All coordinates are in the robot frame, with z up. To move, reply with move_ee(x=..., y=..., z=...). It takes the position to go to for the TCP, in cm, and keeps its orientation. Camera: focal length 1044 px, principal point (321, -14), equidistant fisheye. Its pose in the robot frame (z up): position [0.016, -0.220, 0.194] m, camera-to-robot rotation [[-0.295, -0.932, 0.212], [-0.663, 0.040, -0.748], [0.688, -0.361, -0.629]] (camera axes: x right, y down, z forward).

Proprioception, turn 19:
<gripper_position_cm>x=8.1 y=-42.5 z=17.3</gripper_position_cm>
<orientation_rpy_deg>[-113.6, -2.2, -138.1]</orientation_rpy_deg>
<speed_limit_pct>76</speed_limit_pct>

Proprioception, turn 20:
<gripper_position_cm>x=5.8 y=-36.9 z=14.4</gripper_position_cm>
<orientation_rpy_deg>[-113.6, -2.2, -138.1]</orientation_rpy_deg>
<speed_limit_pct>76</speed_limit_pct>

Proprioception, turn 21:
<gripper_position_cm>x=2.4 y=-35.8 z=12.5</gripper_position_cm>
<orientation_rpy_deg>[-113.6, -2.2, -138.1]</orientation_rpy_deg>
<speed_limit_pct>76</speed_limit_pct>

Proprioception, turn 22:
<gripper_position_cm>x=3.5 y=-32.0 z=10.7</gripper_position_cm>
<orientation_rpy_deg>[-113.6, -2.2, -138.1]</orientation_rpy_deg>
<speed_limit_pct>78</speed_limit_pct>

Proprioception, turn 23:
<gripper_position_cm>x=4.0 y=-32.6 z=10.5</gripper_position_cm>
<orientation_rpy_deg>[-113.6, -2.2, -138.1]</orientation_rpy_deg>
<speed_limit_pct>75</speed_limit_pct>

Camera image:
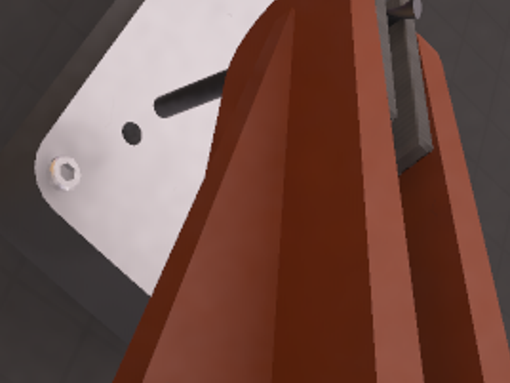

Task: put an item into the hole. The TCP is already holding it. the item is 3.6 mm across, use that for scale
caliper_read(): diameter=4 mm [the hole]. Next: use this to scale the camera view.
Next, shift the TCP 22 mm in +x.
move_ee(x=6.2, y=-32.6, z=10.5)
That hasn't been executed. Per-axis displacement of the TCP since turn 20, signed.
x=-1.8 y=4.3 z=-3.9
